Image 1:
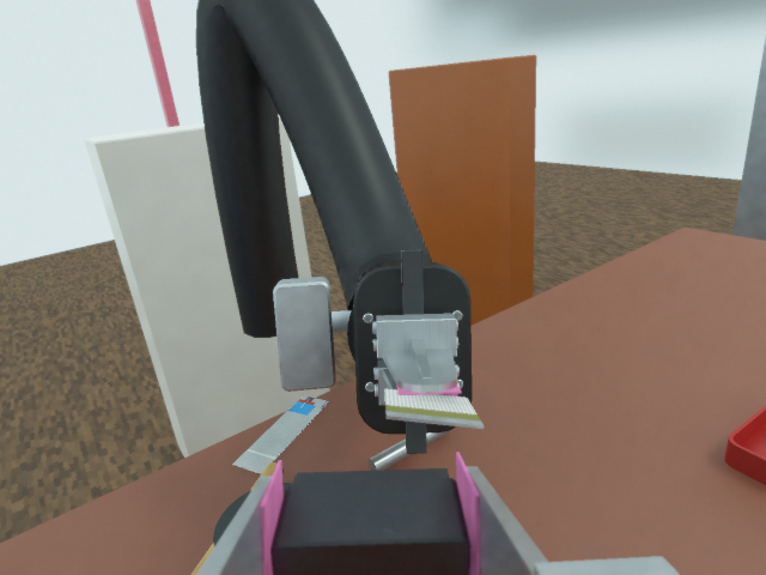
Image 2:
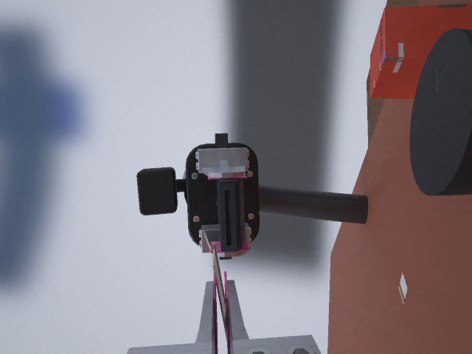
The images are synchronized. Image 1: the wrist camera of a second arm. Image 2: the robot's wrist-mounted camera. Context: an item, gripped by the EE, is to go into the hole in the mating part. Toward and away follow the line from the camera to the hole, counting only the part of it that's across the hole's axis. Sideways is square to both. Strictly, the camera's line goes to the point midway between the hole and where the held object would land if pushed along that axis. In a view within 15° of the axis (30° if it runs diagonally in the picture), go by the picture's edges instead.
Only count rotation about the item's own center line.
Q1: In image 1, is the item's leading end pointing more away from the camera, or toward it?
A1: Toward
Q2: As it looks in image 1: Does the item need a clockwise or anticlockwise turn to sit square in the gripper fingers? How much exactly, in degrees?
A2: 8.2° anticlockwise
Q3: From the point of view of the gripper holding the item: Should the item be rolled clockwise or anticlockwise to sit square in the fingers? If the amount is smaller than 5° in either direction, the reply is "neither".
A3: Clockwise
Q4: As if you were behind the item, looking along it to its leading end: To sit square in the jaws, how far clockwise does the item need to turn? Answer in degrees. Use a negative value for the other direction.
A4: +8.2
